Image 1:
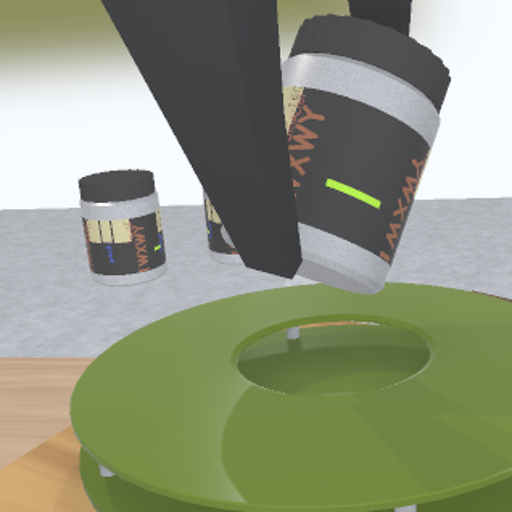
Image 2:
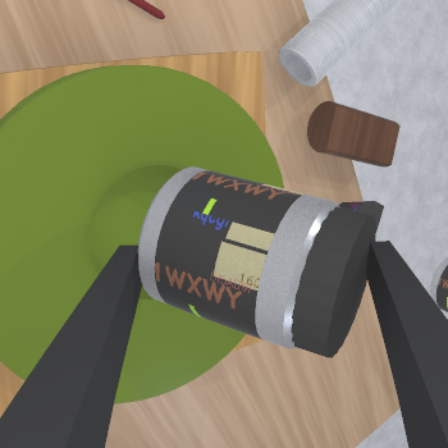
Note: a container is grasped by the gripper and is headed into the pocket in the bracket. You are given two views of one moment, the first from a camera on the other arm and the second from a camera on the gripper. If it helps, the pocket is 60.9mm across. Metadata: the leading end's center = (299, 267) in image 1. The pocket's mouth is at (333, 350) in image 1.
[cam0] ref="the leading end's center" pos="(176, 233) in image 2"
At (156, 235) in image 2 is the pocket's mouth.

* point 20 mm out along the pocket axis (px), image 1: (329, 290)
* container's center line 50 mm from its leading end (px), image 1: (353, 116)
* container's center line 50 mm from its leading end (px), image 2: (297, 270)
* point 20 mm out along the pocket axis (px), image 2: (175, 248)
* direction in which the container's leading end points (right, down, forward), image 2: [-0.88, -0.22, 0.43]
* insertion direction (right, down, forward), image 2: [-0.49, -0.18, 0.85]
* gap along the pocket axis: 27.3 mm
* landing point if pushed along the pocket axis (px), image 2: (150, 216)
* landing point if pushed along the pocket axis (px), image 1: (305, 349)
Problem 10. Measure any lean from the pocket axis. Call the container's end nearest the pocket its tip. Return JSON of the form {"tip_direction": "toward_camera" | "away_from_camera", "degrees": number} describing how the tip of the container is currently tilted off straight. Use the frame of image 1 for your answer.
{"tip_direction": "toward_camera", "degrees": 25}
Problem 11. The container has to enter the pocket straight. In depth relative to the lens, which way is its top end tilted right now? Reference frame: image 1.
Away from the lens
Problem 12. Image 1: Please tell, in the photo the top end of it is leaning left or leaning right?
right
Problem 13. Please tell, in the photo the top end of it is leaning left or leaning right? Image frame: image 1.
right
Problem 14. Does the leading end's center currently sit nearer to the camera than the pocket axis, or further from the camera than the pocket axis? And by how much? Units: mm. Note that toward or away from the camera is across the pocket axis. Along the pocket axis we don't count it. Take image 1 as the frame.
further, 2.7 mm
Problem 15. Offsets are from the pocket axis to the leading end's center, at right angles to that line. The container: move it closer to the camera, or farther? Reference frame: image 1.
Closer
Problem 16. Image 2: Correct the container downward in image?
Yes
